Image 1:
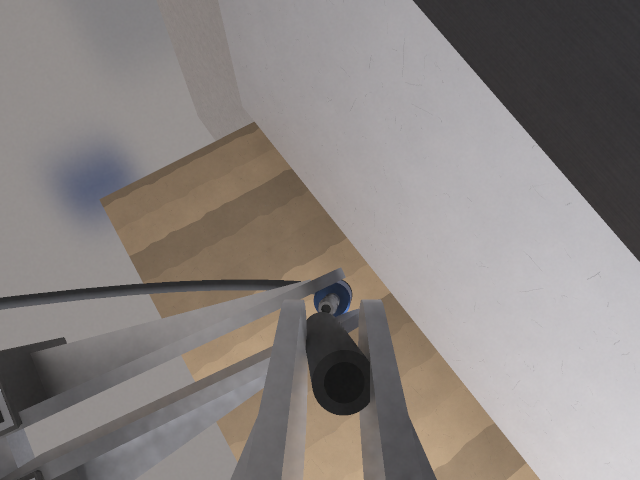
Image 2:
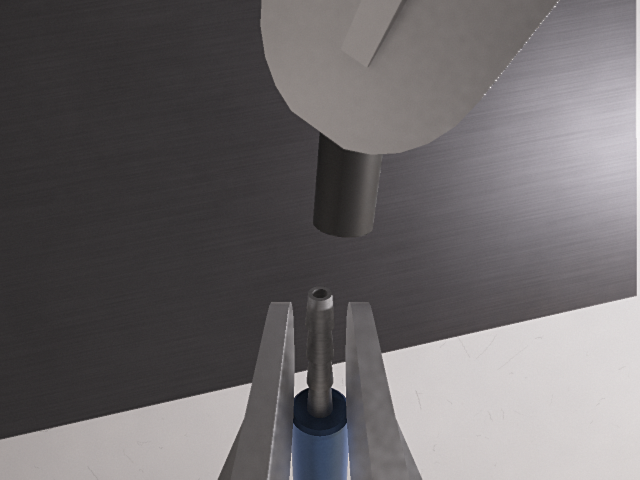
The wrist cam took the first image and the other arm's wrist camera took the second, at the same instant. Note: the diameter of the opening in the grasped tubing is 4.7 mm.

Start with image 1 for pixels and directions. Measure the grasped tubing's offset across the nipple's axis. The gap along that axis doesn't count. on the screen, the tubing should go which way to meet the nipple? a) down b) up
b
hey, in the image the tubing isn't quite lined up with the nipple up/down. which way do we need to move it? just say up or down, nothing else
up
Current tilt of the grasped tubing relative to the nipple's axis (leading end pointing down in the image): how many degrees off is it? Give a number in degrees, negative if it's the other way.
-1
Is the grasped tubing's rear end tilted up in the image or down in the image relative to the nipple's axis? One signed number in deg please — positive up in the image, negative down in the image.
-1
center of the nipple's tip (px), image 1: (326, 309)
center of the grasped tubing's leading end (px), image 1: (321, 331)
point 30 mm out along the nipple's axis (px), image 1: (312, 328)
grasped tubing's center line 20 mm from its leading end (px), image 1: (331, 352)
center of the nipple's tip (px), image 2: (319, 293)
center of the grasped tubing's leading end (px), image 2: (342, 226)
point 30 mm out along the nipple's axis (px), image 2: (319, 62)
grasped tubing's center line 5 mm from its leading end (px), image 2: (346, 187)
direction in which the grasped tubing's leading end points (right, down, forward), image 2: [-0.08, 0.92, 0.39]
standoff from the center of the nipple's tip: 11.2 mm
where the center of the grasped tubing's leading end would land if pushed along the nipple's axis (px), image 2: (340, 299)
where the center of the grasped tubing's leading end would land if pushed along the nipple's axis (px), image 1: (325, 323)
